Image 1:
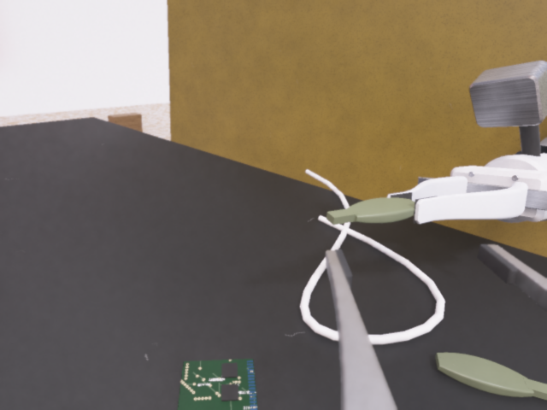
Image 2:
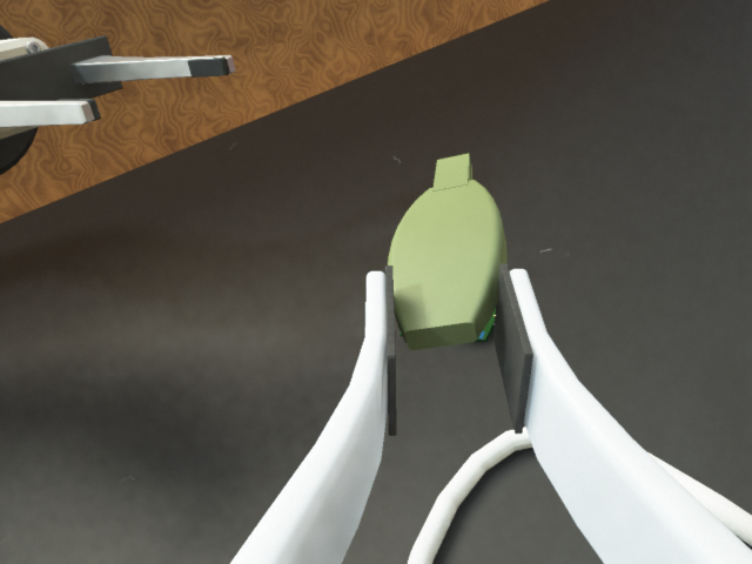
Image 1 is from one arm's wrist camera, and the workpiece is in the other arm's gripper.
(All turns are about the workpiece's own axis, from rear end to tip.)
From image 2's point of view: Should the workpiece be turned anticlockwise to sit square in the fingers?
No
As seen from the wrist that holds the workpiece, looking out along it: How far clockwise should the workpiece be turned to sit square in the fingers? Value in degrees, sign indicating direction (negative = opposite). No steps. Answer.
14
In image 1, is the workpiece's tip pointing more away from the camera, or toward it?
Toward
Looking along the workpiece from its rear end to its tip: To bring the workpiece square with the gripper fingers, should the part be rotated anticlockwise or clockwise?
Clockwise
